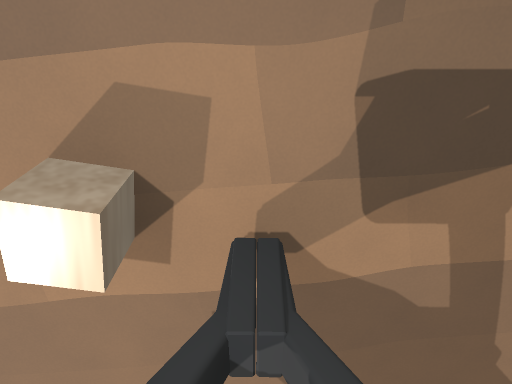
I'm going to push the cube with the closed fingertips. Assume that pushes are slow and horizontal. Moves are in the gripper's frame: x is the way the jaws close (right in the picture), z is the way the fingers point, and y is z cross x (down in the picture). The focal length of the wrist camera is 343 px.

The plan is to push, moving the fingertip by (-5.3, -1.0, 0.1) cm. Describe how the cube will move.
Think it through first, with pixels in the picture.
The push goes from (256, 258) to (69, 229).
In the picture, it goes mostly left.
The center of mass is at (74, 222). Projected to the push's height, it's at (83, 212).
The push's line passes below the center of mass.
Pushing left, below the center of mass, turns it clockwise.
Answer: It slides, and turns clockwise by about 55° (seen from above).

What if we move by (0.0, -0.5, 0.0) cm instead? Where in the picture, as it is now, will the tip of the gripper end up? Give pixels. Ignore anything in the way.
(256, 245)
